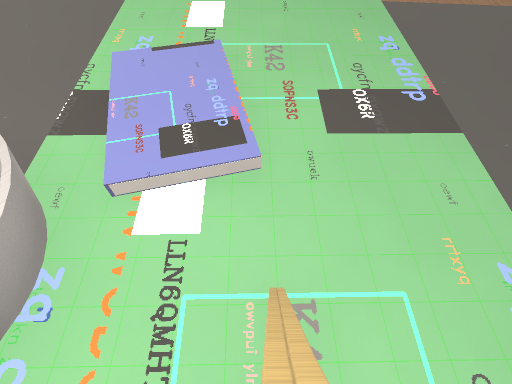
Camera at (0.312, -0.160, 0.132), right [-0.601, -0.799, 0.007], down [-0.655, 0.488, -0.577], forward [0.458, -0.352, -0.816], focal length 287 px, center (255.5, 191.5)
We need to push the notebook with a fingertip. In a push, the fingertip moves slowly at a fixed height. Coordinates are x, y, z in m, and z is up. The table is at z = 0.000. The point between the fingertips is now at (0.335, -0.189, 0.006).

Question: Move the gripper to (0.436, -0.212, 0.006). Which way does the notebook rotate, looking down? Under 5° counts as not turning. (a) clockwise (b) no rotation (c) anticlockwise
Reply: b
